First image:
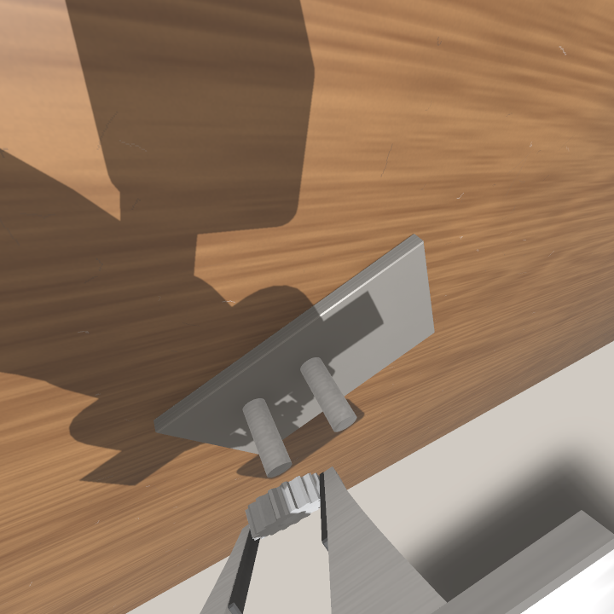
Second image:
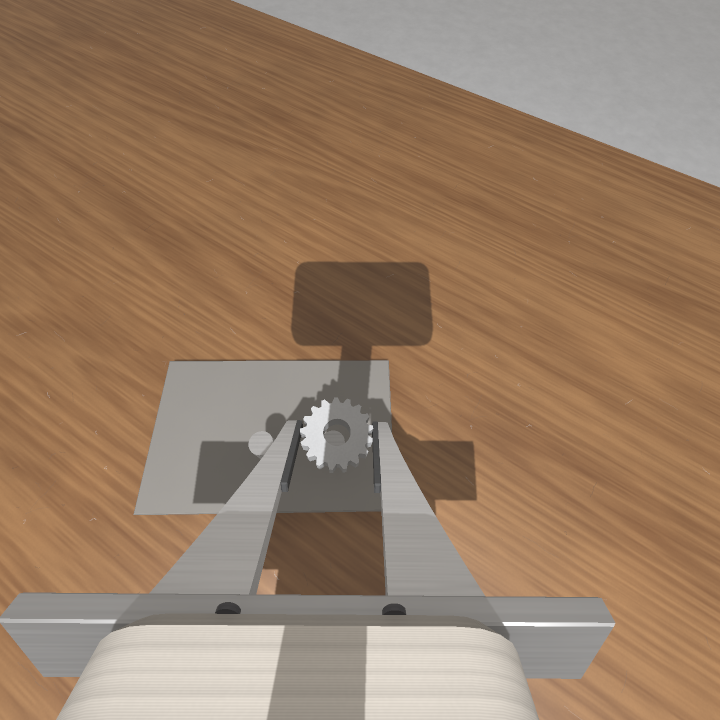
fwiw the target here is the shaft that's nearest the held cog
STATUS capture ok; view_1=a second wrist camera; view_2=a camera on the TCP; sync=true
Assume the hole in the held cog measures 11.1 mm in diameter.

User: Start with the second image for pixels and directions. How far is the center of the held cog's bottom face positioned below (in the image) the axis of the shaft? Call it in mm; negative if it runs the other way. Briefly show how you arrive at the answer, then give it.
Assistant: Leading end at x=337, y=437, shaft at x=332, y=442
Gap along the axis ≈ 7.7 mm
Pushed straight on, it lands at x=337, y=441
Its miss has a component of 1.0 px toward the top of the picture
Scale that way ≈ 2.26 px/mm
Offset = 1.0 / 2.26 = 0.4 mm
So: -0.4

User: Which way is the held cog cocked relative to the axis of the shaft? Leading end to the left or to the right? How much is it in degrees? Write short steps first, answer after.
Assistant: Leading end at x=337, y=437
10 mm back along its center line: x=336, y=431
If it were straight, that would be at x=335, y=431
The difference has a component of 1.1 px to the right
At about 2.51 px/mm, that's 1.1 / 2.51 = 0.4 mm
Its tail end leans asin(0.4 / 10) = 2° that way, so its leading end points to the left
So: left, 2°

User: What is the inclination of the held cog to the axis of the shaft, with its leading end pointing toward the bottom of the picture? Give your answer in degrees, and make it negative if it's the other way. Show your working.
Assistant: Leading end at x=337, y=437
10 mm back along its center line: x=336, y=431
If it were straight, that would be at x=335, y=431
The difference has a component of 0.0 px toward the top of the picture
At about 2.48 px/mm, that's 0.0 / 2.48 = 0.0 mm
Its tail end leans asin(0.0 / 10) = 0° that way
So: 0
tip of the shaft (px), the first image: x=279, y=470
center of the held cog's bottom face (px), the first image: x=283, y=493
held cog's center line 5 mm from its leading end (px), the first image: x=288, y=507
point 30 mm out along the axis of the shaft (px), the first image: x=314, y=557
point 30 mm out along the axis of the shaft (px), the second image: x=328, y=424
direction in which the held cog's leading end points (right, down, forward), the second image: [-0.07, 0.42, 0.90]
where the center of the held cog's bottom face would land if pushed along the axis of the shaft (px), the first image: x=275, y=473
